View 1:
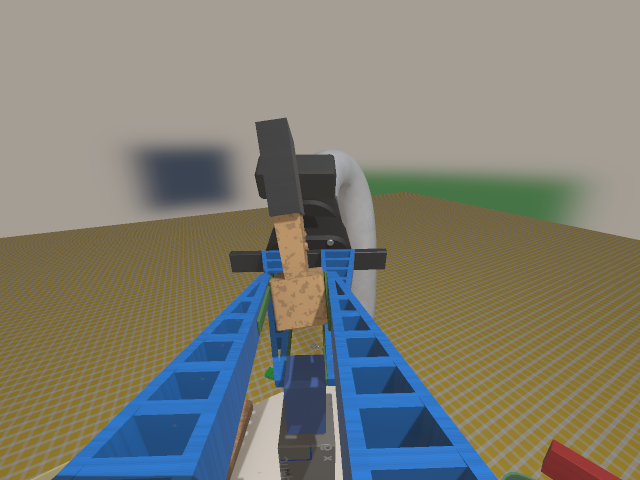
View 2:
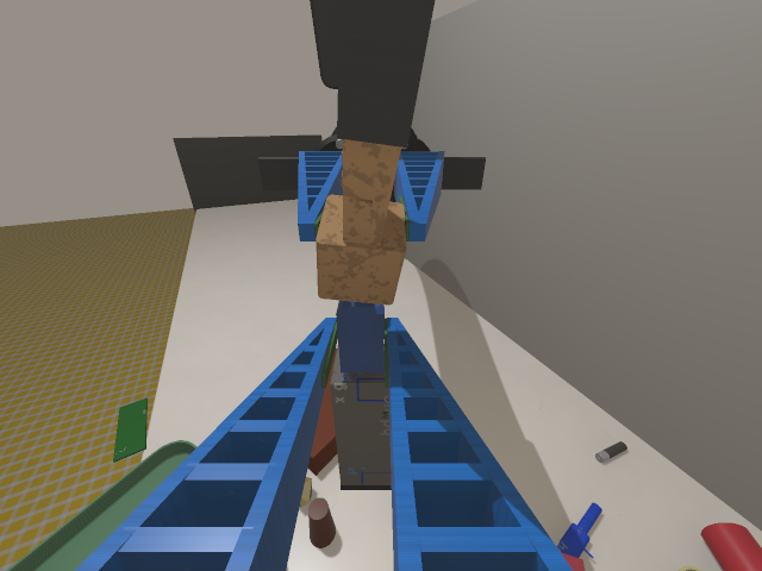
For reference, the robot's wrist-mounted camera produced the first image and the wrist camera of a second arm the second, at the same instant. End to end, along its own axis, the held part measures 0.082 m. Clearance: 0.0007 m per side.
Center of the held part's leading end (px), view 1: (304, 318)
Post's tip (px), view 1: (305, 366)
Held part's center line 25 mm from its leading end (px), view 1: (296, 263)
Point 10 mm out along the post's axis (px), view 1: (304, 348)
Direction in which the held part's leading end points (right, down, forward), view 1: [0.14, 0.99, 0.05]
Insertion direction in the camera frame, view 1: [0.01, 0.93, 0.36]
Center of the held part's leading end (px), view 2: (358, 275)
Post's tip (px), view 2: (361, 297)
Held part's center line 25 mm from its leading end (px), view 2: (365, 205)
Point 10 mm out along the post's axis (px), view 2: (360, 272)
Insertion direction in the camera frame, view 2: [0.00, 0.88, 0.47]
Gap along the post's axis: 15.0 mm
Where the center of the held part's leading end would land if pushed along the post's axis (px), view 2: (359, 316)
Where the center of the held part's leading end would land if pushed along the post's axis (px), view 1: (305, 345)

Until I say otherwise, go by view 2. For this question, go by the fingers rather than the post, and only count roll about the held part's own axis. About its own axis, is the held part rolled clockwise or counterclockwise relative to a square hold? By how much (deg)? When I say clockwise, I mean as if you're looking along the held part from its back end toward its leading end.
1° clockwise

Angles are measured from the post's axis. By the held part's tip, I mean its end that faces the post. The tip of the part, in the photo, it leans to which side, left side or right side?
left

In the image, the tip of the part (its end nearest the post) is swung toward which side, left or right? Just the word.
left

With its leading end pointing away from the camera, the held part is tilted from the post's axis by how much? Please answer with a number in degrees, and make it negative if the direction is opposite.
19

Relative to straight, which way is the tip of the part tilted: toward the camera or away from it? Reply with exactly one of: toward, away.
away

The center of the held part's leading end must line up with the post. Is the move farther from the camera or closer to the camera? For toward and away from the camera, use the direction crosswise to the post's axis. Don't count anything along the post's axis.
Farther

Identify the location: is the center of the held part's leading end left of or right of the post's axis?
Left

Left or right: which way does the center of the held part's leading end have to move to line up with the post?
Right
